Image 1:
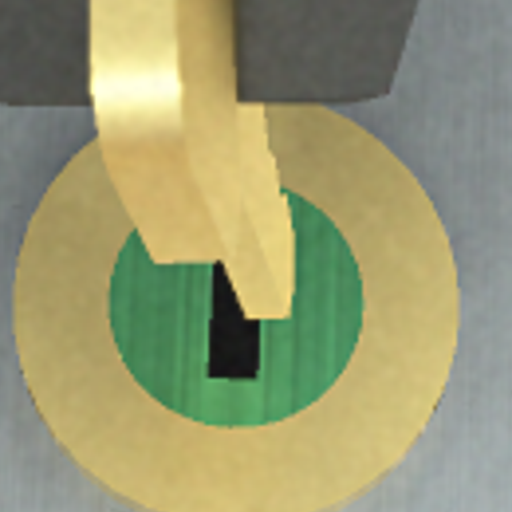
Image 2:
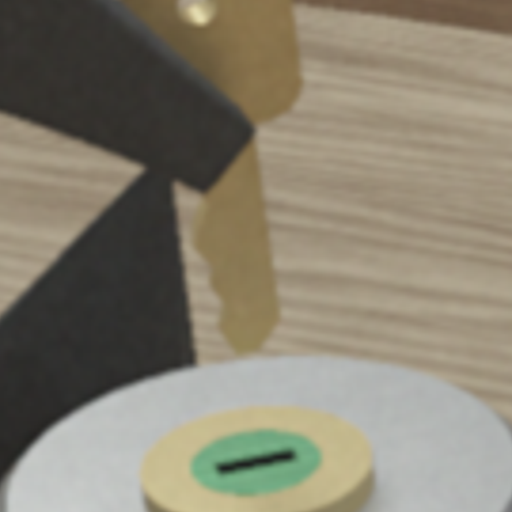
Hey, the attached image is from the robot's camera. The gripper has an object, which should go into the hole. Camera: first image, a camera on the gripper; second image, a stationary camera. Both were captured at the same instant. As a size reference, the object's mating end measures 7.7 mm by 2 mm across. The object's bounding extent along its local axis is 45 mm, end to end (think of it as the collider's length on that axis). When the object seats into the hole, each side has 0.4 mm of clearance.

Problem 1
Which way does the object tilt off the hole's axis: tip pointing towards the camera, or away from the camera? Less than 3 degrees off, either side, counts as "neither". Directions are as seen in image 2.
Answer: away
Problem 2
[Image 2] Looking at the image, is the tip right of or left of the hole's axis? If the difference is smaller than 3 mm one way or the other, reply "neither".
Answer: neither
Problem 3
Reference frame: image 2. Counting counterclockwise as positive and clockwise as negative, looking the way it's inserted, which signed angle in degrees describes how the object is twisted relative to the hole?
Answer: 3.1°
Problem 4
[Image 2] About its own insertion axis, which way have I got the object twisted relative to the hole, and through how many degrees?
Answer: Counterclockwise, through 3.1 degrees.
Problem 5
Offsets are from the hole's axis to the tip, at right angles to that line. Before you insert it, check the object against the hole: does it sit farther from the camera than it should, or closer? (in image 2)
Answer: Farther
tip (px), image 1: (273, 259)
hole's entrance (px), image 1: (236, 301)
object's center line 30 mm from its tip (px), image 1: (192, 43)
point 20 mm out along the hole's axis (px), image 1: (240, 201)
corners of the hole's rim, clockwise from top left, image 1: (213, 224), (264, 226), (258, 380), (207, 378)
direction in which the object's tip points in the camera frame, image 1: [0.13, 0.37, 0.92]
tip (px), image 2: (245, 347)
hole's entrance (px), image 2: (256, 462)
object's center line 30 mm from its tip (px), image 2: (208, 99)
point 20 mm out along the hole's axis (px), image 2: (233, 290)
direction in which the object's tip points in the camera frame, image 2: [-0.01, 0.72, 0.69]
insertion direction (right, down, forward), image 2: [0.01, 0.81, 0.59]
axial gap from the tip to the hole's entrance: 1.2 cm
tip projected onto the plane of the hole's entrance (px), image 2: (259, 453)
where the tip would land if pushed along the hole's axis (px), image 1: (268, 317)
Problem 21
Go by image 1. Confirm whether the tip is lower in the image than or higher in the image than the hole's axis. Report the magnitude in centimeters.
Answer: lower, 0.1 cm
